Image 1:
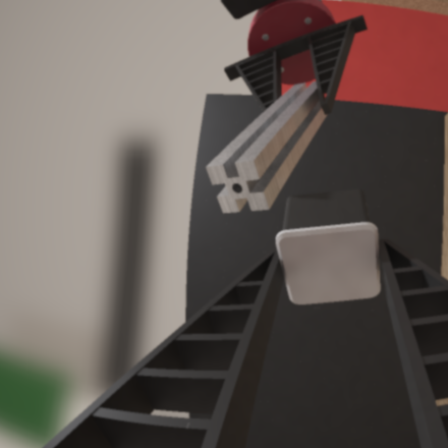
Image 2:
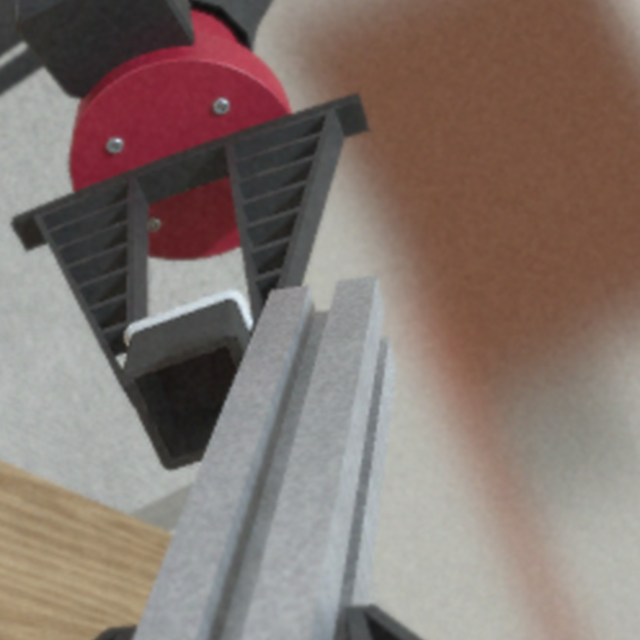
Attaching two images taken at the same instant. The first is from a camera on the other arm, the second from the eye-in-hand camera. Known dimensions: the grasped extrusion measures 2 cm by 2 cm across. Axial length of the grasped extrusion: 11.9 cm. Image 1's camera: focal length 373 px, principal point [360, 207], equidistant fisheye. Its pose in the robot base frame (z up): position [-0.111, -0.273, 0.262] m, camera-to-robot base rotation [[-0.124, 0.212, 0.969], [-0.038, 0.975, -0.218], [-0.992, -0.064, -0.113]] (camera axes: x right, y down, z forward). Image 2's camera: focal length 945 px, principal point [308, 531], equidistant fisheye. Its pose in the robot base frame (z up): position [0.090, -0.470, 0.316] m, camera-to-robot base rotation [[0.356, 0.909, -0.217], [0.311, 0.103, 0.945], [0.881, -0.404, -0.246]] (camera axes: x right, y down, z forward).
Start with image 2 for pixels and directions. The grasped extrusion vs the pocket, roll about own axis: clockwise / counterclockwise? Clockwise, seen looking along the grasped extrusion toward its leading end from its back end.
Clockwise
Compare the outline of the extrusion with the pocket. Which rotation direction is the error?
Clockwise
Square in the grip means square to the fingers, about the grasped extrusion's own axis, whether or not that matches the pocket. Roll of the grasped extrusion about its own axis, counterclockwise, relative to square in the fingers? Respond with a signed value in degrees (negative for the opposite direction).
9
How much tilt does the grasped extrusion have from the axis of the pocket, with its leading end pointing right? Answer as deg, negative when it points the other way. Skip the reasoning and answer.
12
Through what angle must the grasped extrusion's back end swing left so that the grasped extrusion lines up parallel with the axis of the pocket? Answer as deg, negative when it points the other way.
-12
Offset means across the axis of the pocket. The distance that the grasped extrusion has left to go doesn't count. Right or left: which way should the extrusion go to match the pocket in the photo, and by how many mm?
Left, 27.8 mm
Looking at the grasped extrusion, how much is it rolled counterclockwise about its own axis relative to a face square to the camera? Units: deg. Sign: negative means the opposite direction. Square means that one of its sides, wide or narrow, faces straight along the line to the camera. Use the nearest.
24
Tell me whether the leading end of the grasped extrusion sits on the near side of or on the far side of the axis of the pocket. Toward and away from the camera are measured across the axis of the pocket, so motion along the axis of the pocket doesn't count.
Near side
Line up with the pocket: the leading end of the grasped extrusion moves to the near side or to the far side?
Far side
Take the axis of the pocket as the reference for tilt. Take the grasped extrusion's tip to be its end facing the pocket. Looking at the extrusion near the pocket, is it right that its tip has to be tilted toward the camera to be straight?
No
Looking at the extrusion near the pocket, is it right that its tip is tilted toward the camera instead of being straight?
Yes
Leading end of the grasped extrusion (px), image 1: [237, 188]
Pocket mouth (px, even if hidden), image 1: [328, 224]
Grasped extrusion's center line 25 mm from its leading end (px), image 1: [260, 158]
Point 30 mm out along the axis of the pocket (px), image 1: [327, 183]
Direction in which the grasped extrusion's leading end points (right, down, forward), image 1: [-0.12, 0.54, -0.84]
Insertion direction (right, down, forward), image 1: [0.09, 0.53, -0.85]
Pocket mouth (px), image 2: [198, 406]
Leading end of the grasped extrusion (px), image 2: [334, 330]
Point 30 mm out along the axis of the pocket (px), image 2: [193, 481]
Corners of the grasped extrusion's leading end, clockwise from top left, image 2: [271, 290], [377, 275], [396, 370], [295, 382]
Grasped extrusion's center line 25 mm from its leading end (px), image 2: [318, 397]
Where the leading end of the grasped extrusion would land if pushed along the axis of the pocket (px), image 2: [329, 307]
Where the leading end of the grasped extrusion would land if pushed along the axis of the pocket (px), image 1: [230, 205]
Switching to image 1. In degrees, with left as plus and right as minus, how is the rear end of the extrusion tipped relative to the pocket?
-12°
